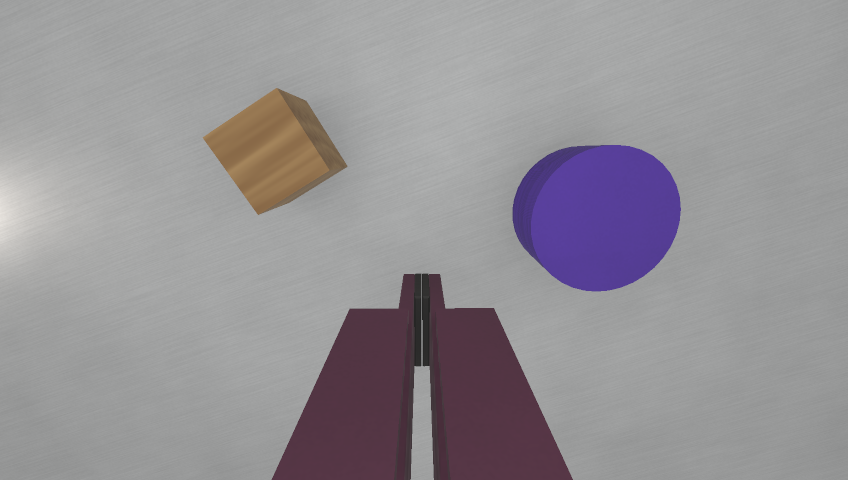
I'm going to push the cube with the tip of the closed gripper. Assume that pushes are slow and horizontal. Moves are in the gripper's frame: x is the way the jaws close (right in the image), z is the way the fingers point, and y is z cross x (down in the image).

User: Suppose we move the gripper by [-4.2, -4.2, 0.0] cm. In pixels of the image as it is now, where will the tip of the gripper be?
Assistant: [284, 178]

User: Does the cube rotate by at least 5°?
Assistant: Yes.
